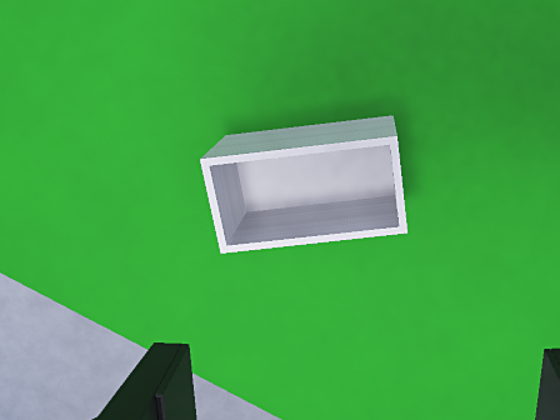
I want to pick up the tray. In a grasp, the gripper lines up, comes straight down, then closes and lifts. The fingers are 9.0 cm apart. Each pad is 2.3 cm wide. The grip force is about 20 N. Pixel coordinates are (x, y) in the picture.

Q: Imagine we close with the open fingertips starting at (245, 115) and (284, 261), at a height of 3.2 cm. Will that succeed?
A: Yes
